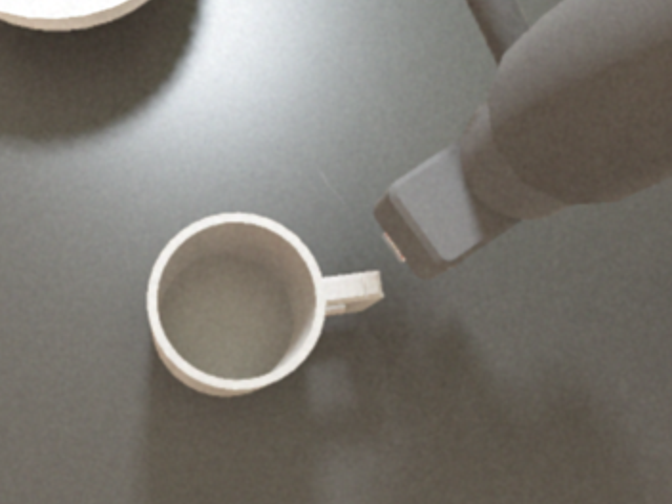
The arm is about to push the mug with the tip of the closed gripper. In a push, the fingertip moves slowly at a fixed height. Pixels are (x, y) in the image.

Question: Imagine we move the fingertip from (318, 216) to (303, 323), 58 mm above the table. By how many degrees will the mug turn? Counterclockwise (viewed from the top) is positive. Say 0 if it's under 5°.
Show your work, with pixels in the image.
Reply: In the image, it goes mostly down.
The center of mass is at (242, 311). Projected to the push's height, it's at (246, 305).
The push's line passes right of the center of mass.
Pushing down, right of the center of mass, turns it clockwise.
Answer: -30
